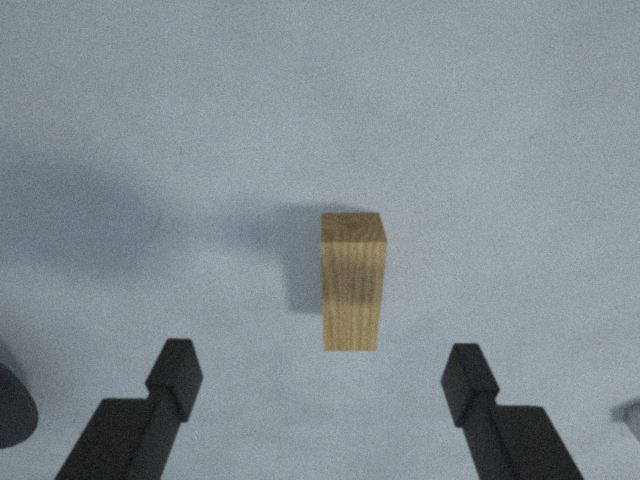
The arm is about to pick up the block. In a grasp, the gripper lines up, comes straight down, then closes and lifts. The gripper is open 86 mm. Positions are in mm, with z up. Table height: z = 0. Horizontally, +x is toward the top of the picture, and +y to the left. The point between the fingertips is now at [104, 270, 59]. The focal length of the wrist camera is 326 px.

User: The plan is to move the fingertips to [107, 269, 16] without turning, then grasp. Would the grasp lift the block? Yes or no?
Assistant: Yes

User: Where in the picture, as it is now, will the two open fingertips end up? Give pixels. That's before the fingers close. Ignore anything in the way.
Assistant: [229, 273] and [419, 275]

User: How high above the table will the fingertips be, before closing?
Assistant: 16 mm

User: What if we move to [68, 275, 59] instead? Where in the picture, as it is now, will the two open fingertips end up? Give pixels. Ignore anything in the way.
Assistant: [203, 414] and [413, 418]

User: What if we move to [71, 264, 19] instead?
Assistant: [249, 334] and [419, 336]

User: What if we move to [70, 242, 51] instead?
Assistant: [285, 395] and [488, 398]

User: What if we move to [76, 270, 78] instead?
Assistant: [197, 455] and [445, 460]

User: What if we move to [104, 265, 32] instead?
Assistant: [231, 304] and [437, 307]

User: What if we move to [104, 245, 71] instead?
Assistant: [264, 392] and [537, 397]
